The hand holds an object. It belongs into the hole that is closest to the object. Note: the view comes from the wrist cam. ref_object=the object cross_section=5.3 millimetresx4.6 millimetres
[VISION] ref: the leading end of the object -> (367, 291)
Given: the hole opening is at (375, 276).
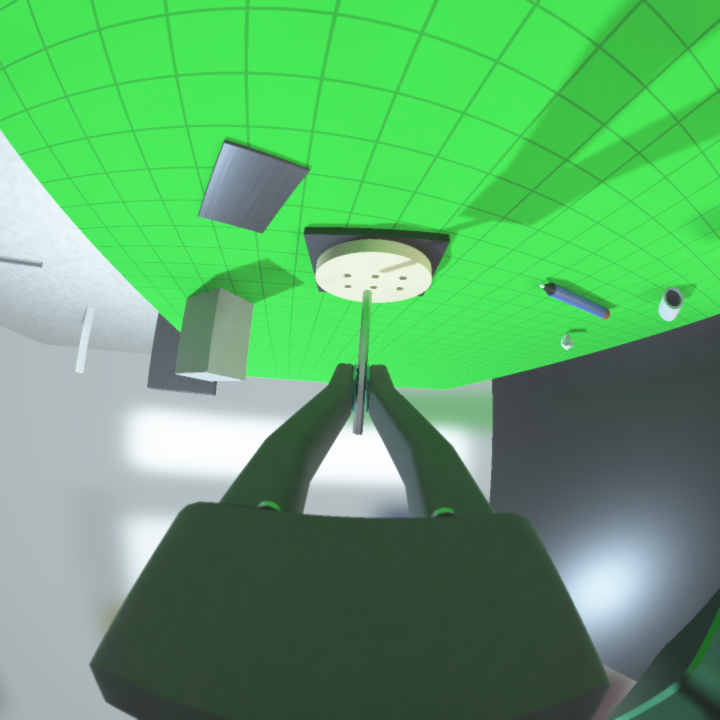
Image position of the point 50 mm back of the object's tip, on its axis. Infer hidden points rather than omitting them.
(361, 378)

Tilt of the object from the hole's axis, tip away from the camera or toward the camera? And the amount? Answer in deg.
away, 1°

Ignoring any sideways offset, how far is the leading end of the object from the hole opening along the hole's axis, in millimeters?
9.9 mm

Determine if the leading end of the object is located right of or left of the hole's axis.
left

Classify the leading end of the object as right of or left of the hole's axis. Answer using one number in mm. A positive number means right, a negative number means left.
-4.0

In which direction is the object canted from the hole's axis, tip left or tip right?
right

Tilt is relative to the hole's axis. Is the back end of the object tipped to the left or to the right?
left

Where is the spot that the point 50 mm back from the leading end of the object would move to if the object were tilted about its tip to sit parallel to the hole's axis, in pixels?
(364, 378)

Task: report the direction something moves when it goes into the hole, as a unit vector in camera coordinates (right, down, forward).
[0.04, -0.98, 0.20]

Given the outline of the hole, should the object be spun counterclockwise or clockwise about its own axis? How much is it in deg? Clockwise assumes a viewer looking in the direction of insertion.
Hard to tell from this view: probably between 32° clockwise and 18° counterclockwise. A closer look or another angle would help.

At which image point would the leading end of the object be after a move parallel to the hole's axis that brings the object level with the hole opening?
(368, 275)

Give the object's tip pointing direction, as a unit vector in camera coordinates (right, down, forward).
[0.07, -0.97, 0.21]
